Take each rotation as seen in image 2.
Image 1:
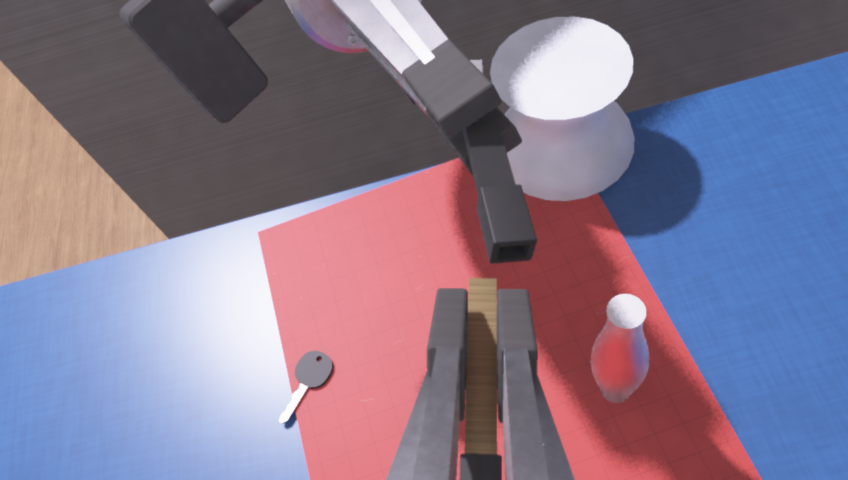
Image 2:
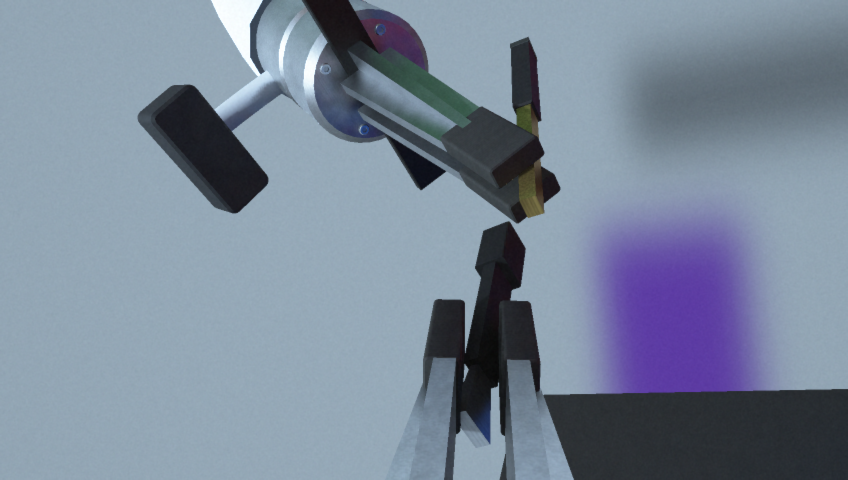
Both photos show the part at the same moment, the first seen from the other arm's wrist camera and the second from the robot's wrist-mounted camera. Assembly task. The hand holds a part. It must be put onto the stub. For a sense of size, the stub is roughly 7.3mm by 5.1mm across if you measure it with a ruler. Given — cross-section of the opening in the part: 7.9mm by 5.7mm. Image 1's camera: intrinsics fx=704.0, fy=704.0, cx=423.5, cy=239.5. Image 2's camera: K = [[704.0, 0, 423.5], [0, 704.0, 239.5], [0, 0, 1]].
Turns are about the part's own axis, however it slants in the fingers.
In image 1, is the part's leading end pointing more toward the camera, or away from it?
toward

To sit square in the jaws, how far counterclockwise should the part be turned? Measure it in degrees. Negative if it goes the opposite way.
-29
